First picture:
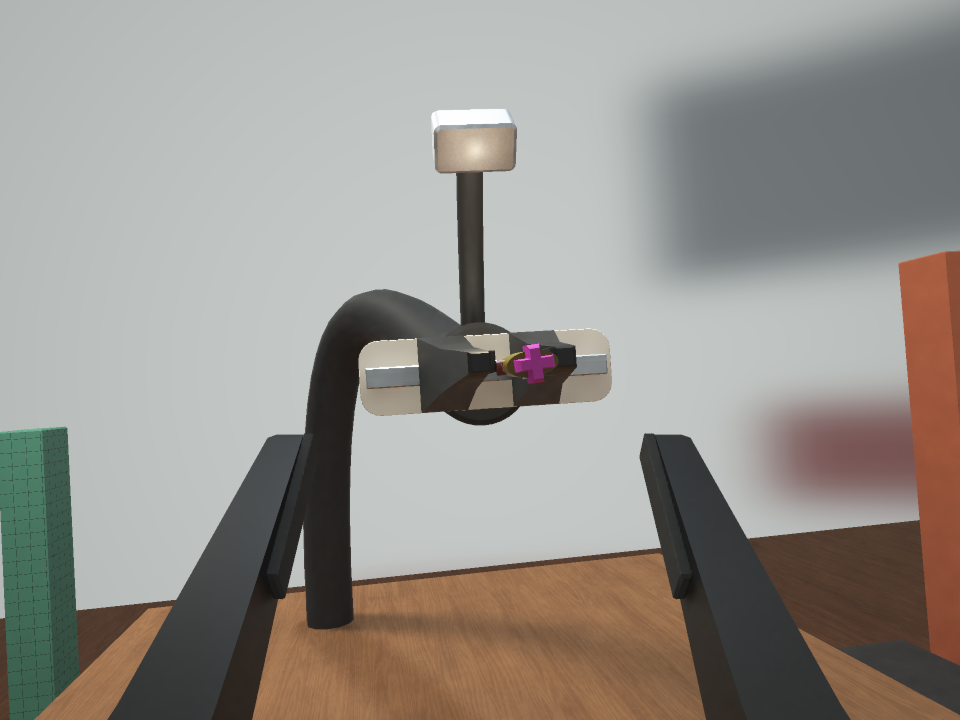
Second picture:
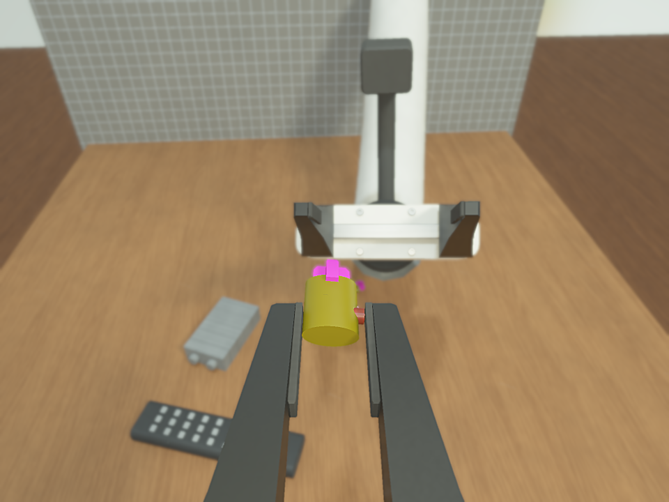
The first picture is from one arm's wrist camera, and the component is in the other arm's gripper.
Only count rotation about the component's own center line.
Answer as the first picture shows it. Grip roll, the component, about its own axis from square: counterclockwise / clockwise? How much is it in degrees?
Counterclockwise, 5 deg
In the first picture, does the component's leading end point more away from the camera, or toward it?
Toward
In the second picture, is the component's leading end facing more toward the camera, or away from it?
Away
